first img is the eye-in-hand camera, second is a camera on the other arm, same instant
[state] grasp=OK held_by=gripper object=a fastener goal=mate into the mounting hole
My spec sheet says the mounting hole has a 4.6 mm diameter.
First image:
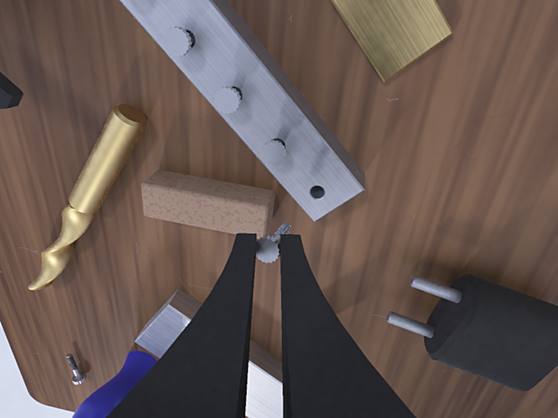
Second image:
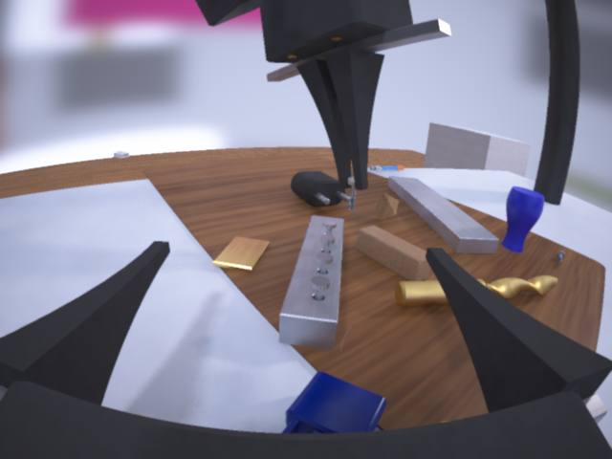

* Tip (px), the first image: (286, 227)
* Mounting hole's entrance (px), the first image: (317, 192)
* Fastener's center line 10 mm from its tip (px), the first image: (277, 238)
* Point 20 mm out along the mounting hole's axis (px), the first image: (309, 224)
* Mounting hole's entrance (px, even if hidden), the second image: (330, 222)
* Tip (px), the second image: (351, 209)
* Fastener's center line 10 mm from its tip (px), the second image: (352, 194)
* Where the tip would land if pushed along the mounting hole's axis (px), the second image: (349, 223)
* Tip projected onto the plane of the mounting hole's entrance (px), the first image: (291, 212)
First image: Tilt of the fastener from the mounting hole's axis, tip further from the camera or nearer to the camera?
Further
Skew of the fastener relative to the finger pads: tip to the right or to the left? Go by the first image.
Right
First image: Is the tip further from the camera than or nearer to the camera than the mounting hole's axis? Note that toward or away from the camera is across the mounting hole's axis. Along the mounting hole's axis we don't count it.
Further
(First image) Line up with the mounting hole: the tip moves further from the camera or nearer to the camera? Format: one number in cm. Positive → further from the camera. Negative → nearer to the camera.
-0.97
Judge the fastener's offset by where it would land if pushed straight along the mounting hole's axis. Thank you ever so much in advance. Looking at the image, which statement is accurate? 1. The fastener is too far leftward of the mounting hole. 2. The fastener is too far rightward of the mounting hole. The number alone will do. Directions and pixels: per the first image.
1
